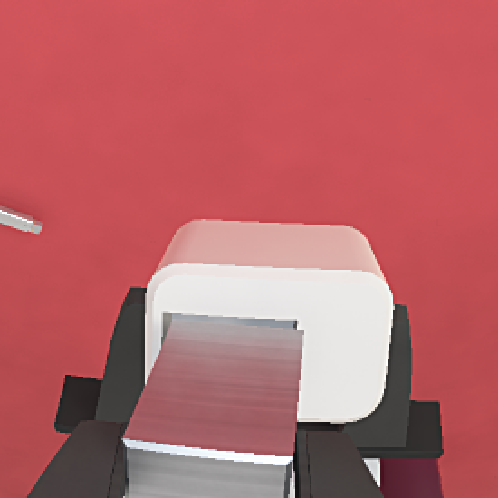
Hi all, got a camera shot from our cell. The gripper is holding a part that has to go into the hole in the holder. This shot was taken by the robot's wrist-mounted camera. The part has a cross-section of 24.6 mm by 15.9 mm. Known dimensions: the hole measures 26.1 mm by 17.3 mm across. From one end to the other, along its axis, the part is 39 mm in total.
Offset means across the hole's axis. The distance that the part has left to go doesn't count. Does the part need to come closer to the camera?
No.

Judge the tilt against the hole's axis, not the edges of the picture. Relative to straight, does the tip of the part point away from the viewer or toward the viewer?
toward

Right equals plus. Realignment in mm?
-1.8 mm

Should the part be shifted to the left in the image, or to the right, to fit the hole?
It should be shifted to the left.

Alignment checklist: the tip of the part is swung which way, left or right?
right

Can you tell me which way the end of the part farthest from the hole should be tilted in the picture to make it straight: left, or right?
Right

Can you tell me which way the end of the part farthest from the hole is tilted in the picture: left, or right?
Left
